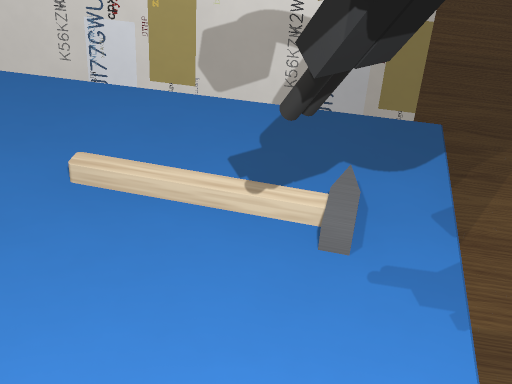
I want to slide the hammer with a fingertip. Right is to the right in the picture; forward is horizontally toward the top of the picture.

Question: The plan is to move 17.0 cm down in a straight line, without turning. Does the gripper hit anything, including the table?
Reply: Yes
